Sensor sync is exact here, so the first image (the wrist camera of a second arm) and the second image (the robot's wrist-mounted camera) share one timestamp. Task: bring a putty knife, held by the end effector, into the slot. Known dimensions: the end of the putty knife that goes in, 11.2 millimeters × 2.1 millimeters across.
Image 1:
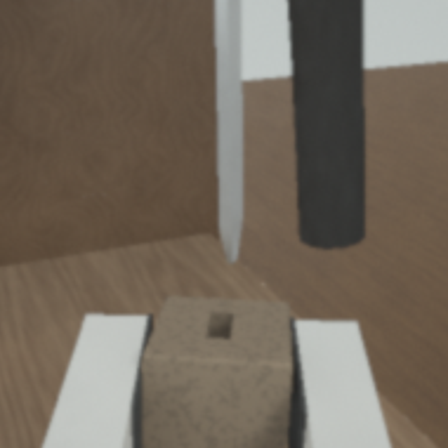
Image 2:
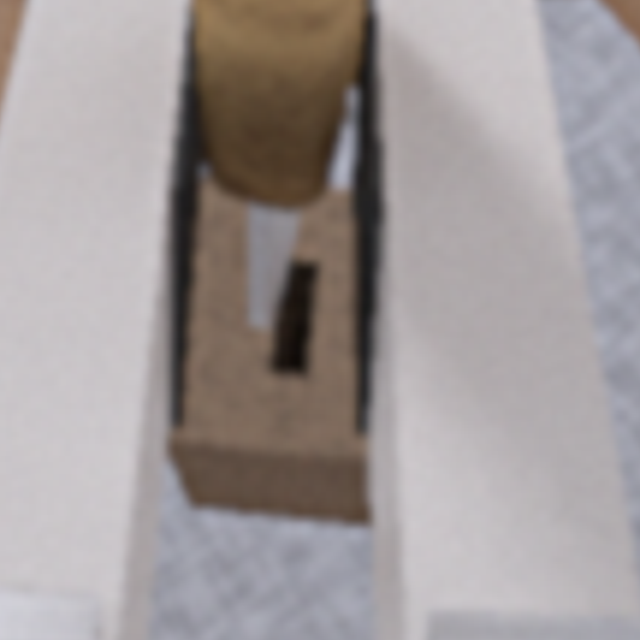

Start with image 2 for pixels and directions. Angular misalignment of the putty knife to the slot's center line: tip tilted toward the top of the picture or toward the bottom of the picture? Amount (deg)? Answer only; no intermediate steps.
0°

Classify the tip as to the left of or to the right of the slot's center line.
left

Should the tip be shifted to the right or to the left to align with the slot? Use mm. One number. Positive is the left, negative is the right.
-2.0

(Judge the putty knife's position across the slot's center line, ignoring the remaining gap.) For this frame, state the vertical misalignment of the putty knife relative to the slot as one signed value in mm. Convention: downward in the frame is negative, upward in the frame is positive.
-1.2 mm

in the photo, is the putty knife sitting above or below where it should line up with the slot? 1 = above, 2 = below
2

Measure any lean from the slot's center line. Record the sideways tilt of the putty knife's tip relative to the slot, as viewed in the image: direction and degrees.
Left, 3°

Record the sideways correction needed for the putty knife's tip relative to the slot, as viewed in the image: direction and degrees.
Right, 3°

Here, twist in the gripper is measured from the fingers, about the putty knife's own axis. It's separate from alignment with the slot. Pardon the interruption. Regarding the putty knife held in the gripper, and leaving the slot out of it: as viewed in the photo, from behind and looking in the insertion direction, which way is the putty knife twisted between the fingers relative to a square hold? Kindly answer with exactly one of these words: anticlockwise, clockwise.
clockwise

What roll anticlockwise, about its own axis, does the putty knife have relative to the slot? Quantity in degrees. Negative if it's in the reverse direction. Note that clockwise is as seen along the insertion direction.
-9
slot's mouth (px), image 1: (220, 325)
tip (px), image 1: (232, 260)
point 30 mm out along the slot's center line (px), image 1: (225, 172)
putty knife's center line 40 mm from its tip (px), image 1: (229, 42)
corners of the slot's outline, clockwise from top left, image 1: (211, 312), (233, 313), (230, 339), (205, 337)
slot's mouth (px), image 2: (294, 316)
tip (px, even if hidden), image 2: (273, 297)
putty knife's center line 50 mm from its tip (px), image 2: (278, 145)
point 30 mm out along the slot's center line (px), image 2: (285, 239)
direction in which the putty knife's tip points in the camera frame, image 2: [0.02, 0.45, 0.89]
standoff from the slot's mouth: 12.8 mm
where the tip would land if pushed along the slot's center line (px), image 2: (278, 327)
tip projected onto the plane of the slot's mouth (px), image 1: (229, 322)

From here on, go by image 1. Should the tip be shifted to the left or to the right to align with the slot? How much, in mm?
left, 1.9 mm

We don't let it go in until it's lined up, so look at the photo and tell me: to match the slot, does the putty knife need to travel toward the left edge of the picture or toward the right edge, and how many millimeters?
Toward the left edge, 1.9 mm

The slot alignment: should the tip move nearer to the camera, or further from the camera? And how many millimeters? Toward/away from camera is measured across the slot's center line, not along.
nearer, 1.3 mm
